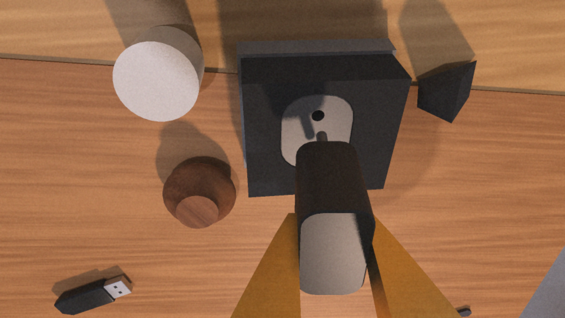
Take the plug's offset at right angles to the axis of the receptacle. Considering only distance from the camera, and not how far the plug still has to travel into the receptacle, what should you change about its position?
Move it closer to the camera
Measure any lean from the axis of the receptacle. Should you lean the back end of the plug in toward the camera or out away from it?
away
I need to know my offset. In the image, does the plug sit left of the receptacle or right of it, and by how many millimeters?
Left of it, 0.9 mm
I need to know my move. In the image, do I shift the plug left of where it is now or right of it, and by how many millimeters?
Right of it, 0.9 mm
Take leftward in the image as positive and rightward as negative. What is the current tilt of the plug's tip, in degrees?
-5°
